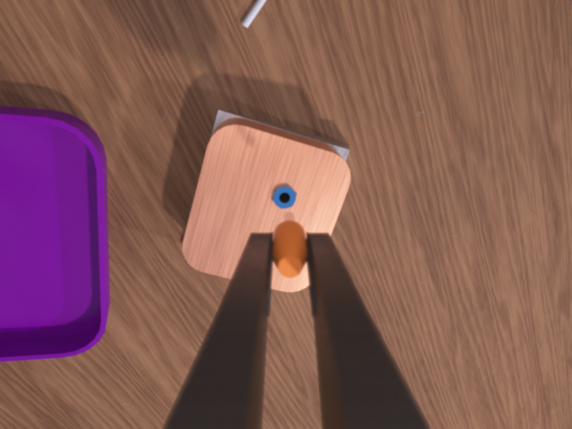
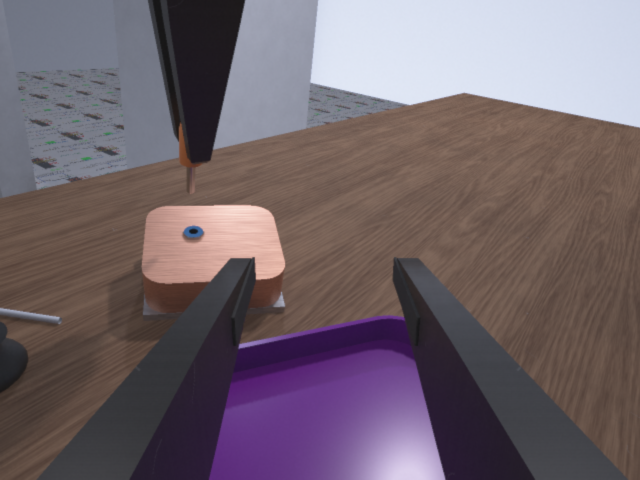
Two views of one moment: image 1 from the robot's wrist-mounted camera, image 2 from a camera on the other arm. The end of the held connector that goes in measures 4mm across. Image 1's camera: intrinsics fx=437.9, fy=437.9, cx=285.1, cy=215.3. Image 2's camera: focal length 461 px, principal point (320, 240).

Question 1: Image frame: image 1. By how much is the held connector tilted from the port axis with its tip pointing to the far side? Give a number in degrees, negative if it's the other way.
1
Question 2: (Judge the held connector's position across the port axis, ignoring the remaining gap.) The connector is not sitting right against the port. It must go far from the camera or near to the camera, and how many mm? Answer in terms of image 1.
Far from the camera, by 1.1 mm.
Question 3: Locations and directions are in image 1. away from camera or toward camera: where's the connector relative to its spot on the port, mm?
toward camera, 1.1 mm
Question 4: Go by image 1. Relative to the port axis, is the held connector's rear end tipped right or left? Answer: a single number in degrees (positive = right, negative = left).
-4
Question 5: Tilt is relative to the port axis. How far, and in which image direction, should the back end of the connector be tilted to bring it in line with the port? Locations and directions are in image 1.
4° to the right
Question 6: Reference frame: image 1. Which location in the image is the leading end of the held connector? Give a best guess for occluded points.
(289, 216)
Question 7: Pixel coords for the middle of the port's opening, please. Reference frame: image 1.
(284, 197)
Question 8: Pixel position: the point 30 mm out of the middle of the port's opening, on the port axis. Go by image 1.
(290, 223)
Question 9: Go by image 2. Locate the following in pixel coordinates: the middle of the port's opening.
(193, 231)
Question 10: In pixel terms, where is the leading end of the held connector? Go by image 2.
(190, 192)
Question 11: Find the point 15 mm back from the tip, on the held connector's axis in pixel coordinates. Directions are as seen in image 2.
(191, 166)
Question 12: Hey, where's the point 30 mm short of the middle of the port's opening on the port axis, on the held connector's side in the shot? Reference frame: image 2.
(192, 182)
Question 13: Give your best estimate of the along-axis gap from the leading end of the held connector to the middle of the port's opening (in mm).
24.8 mm
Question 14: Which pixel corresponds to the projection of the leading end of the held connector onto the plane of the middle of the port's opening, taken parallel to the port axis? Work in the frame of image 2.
(191, 231)
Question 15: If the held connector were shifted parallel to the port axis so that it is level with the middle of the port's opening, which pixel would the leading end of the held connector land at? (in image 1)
(284, 195)
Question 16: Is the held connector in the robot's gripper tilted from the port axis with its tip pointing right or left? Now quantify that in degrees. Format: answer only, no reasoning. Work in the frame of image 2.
Left, 1 degree
